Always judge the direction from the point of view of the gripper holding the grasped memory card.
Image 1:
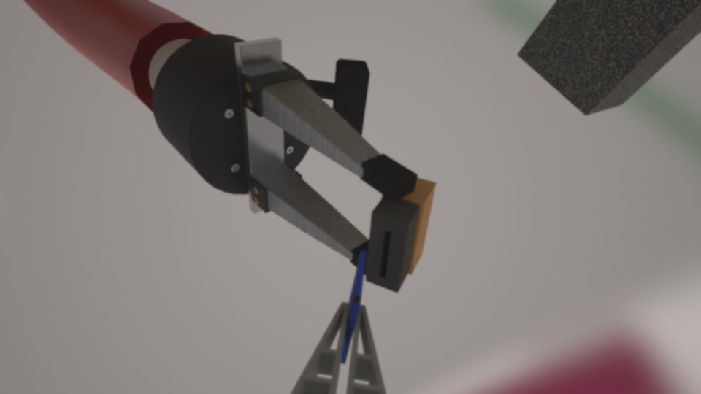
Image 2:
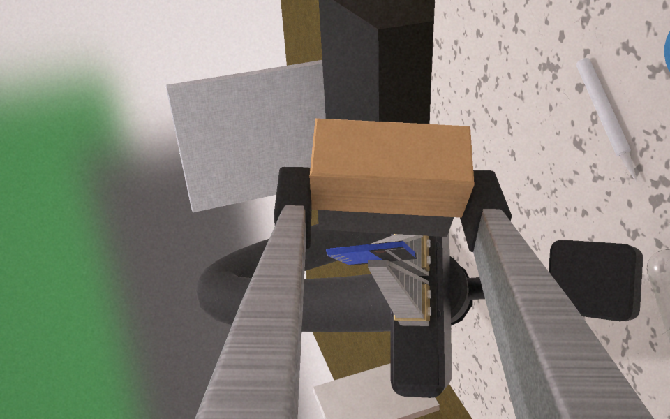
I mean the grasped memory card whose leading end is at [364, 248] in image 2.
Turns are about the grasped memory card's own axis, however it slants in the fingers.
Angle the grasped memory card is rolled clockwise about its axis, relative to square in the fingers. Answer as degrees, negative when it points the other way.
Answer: 5
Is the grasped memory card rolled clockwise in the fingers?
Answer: yes
